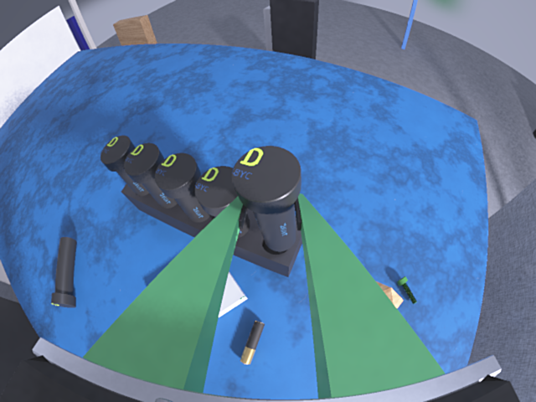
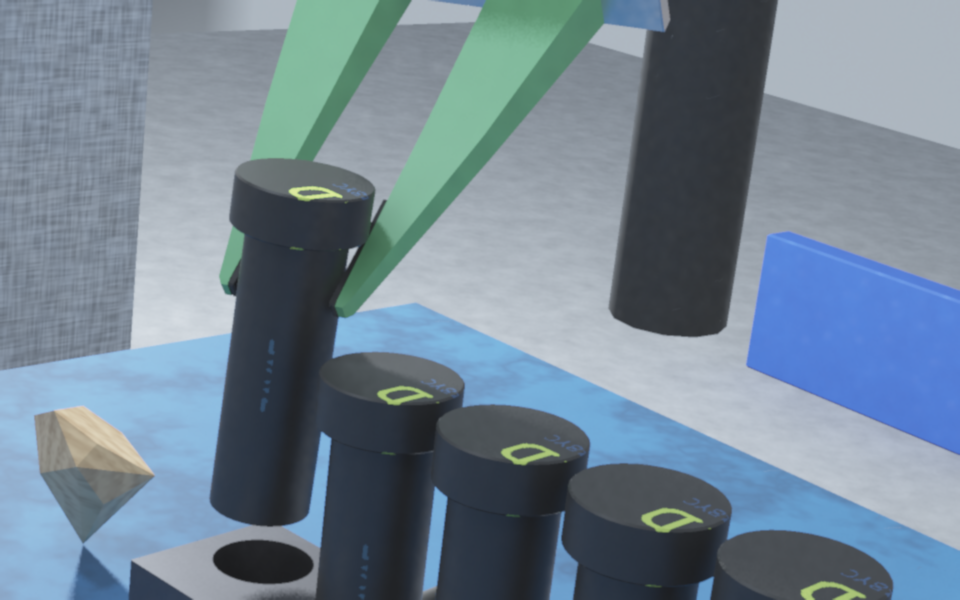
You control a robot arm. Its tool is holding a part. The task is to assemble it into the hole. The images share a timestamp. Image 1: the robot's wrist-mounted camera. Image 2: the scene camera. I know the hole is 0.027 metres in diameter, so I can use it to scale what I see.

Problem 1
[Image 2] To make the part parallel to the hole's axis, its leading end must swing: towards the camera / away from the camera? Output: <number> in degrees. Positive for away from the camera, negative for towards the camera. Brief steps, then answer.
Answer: Leading end at (259, 503)
50 mm back along its center line: (284, 328)
If it were straight, that would be at (275, 325)
The difference has a component of 1.5 px towards the camera
At about 1.25 px/mm, that's 1.5 / 1.25 = 1.2 mm
Its tail end leans asin(1.2 / 50) = 1° that way, so its leading end points away from the camera
So: -1

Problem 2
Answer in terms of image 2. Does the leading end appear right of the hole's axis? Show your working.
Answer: Leading end at (259, 503), hole at (263, 561)
Gap along the axis ≈ 15.1 mm
Pushed straight in, it lands at (255, 555)
Its miss has a component of 8.7 px left
Scale that way ≈ 3.77 px/mm
Offset = 8.7 / 3.77 = 2.3 mm
So: no

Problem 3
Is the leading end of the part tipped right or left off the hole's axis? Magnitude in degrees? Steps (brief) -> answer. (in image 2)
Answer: Leading end at (259, 503)
50 mm back along its center line: (284, 328)
If it were straight, that would be at (275, 325)
The difference has a component of 9.6 px right
At about 3.91 px/mm, that's 9.6 / 3.91 = 2.5 mm
Its tail end leans asin(2.5 / 50) = 3° that way, so its leading end points left
So: 3 degrees left

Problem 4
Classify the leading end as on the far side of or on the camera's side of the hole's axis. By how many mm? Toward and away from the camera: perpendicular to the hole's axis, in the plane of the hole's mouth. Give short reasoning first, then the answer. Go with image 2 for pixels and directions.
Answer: Image 2: leading end at (259, 503), hole at (263, 561)
Image 1: leading end at (279, 236), hole at (276, 240)
Let g be the gap along the axis, d the offset away from image 2's camera, and s the offset to the right in image 2
s ≈ -2.3 mm
In image 2 it looks 15.0 mm out along the axis: 0.9 g + 0.43 d = 15.0
In image 1 it looks 3.1 mm out along the axis: 0.35 g - 0.88 d - 0.32 s = 3.1
Solving: g = 15.1 mm, d = 3.3 mm
So: 3.3 mm to the far side
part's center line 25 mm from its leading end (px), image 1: (277, 224)
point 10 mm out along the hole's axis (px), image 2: (266, 527)
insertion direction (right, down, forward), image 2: [-0.11, 0.95, 0.30]
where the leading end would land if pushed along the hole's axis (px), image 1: (280, 242)

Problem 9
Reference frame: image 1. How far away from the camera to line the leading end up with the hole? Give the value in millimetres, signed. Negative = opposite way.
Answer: 2.2
